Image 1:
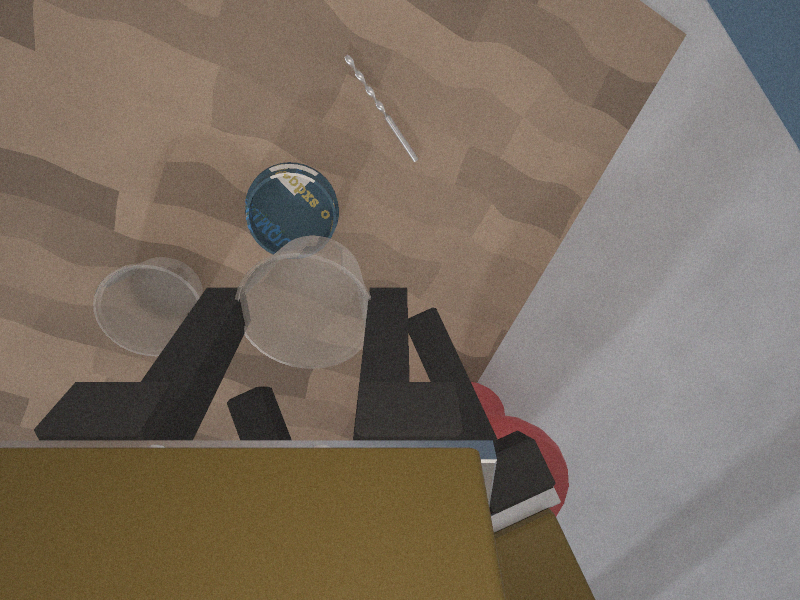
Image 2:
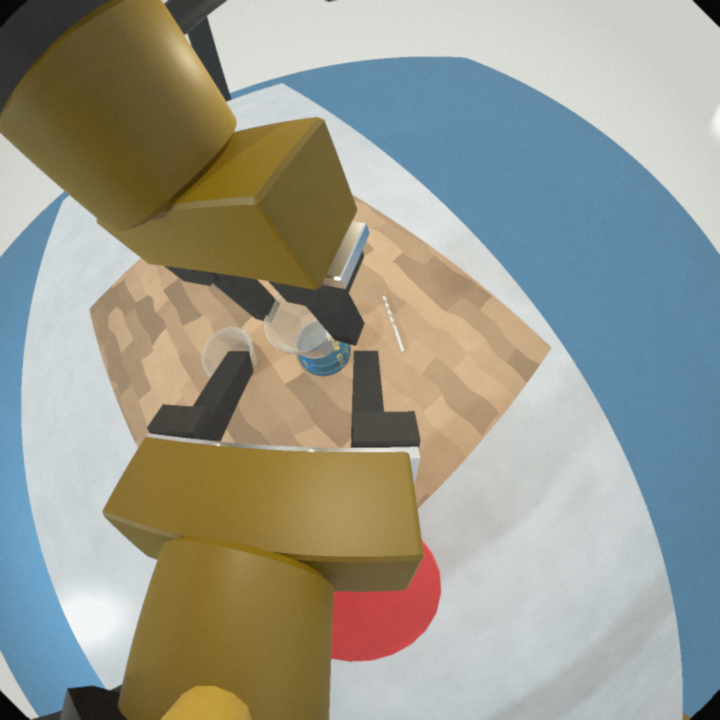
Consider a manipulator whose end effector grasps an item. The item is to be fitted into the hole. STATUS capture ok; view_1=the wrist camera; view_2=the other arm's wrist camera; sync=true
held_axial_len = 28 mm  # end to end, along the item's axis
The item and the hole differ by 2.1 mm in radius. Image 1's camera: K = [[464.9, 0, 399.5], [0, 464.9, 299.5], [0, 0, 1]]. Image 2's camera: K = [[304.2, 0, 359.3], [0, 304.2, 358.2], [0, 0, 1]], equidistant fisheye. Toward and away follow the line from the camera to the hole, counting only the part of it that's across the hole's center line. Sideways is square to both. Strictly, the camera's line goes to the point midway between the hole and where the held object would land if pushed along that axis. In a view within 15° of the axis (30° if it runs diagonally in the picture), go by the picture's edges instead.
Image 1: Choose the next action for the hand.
Tilt the item's tail end 8.5° to the right and 8.0° toward the viewer, pivoting on its leading end. Move the item 1.2 cm to the left and 1.0 cm toward the viewer. Then guide it straight in.
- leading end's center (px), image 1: [317, 276]
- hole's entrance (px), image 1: [291, 217]
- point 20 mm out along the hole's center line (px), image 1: [289, 229]
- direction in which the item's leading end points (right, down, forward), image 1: [0.00, -0.53, 0.85]
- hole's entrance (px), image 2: [321, 342]
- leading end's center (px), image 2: [317, 332]
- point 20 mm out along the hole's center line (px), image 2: [317, 331]
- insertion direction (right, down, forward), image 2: [0.04, 0.36, 0.93]
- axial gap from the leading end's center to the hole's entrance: 4.8 cm
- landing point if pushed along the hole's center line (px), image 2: [327, 359]
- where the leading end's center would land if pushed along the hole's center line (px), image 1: [316, 239]

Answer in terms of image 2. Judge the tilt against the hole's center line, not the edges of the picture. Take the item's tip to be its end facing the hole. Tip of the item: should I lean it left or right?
Left.
